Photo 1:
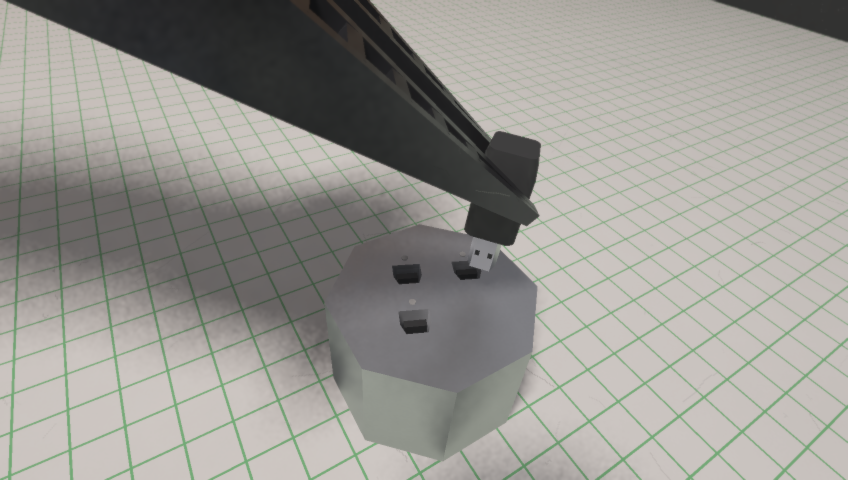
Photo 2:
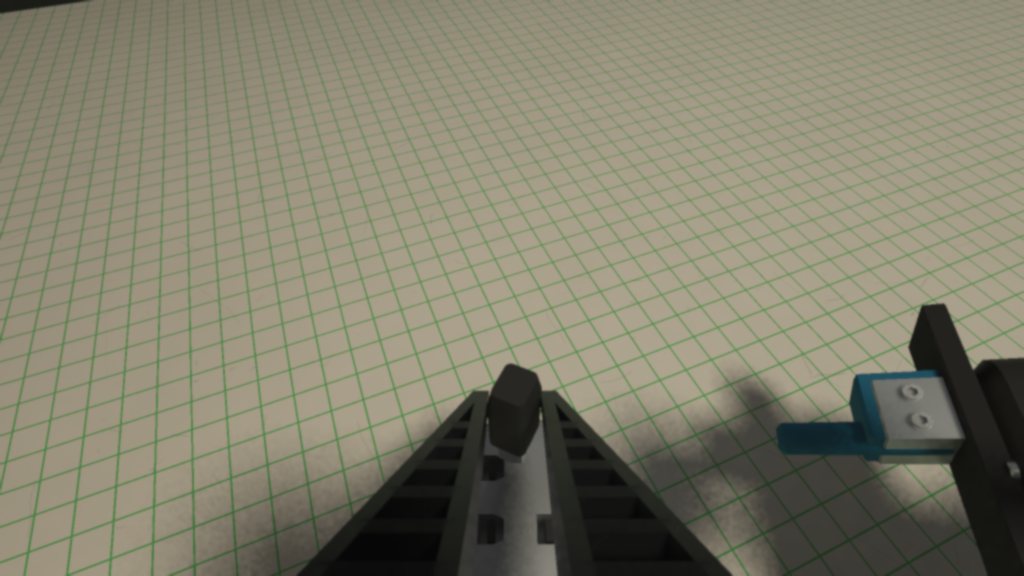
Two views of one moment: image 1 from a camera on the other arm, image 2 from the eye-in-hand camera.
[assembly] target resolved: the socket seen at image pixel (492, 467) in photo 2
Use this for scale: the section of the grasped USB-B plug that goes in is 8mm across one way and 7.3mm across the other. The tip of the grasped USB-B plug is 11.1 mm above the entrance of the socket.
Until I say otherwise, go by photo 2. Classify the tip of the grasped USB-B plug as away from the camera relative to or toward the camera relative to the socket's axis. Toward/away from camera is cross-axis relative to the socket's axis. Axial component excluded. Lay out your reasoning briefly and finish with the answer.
Photo 2: tip at [514, 451], socket at [492, 467]
Photo 1: tip at [481, 260], socket at [467, 269]
Let g be the gap along the axis, d the offset away from photo 2's camera, and s the offset to the right in photo 2
s ≈ 7.4 mm
In photo 2 it looks 4.1 mm out along the axis: 0.35 g + 0.94 d - 0.06 s = 4.1
In photo 1 it looks 3.2 mm out along the axis: 0.71 g + 0.28 d - 0.65 s = 3.2
Solving: g = 11.0 mm, d = 0.7 mm
Answer: away
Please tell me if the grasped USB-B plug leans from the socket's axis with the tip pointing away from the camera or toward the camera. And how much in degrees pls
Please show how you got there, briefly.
Tip at [514, 451]
30 mm back along its center line: [514, 399]
If it were straight, that would be at [514, 407]
The difference has a component of 7.4 px away from the camera
At about 3.41 px/mm, that's 7.4 / 3.41 = 2.2 mm
Its back end leans asin(2.2 / 30) = 4° that way, so its tip points toward the camera
Answer: toward, 4°
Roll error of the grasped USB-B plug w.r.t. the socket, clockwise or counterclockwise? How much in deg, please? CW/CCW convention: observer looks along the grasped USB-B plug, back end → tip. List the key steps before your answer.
Across its tip, its midline runs from [504, 446] to [525, 455]
Matched to the socket, that would run from [503, 451] to [526, 451]
So it's rolled about 25° clockwise
Answer: clockwise, 25°
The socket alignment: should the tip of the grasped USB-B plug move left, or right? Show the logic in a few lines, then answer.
Tip at [514, 451], socket at [492, 467]
Gap along the axis ≈ 11.1 mm
Pushed straight in, it lands at [514, 464]
Its miss has a component of 22.6 px right
Scale that way ≈ 3.06 px/mm
Offset = 22.6 / 3.06 = 7.4 mm
Answer: left
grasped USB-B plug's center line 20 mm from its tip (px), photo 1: [498, 205]
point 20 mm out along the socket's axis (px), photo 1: [476, 220]
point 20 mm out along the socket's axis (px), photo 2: [490, 443]
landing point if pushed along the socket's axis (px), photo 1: [476, 287]
